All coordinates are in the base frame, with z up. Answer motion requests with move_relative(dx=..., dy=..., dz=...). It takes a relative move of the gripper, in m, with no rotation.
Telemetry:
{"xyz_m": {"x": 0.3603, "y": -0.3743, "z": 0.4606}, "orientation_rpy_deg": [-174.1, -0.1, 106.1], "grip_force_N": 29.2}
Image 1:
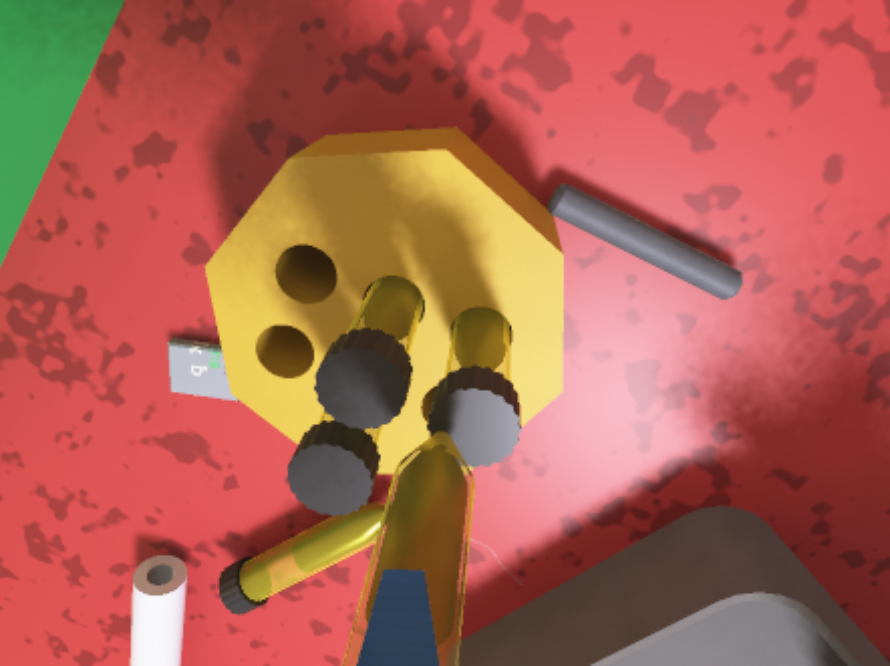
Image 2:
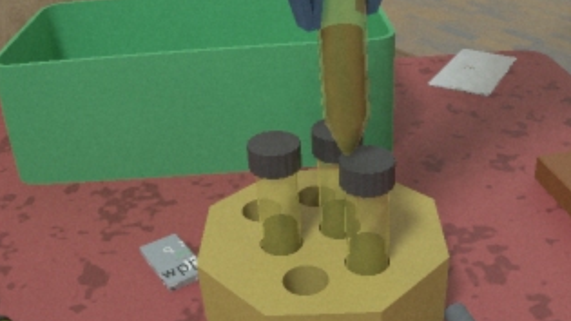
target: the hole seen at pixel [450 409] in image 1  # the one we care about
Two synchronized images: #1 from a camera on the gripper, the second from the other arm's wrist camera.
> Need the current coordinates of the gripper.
{"x": 0.3603, "y": -0.3743, "z": 0.4606}
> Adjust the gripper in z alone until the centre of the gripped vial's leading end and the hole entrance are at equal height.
move_relative(dx=0.0000, dy=0.0000, dz=-0.0357)
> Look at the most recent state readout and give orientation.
[-174.1, -0.1, 106.1]
